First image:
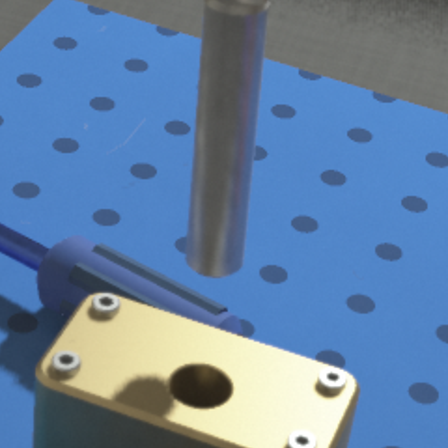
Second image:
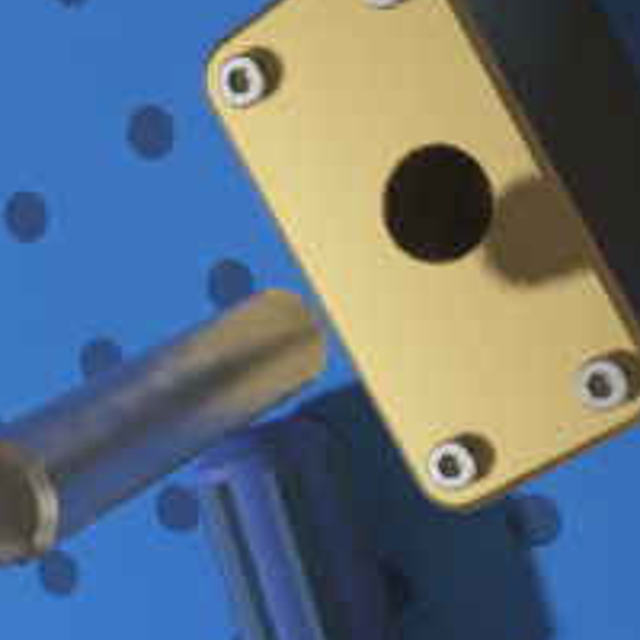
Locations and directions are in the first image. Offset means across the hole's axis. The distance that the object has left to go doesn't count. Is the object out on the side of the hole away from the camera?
Yes
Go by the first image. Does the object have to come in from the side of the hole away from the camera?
Yes
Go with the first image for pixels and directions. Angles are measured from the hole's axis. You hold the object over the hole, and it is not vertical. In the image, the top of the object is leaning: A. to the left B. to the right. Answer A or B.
A
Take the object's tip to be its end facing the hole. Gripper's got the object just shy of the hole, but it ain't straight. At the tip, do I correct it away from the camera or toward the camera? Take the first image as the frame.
Away
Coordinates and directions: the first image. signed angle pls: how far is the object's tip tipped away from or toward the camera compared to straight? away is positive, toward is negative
-6°
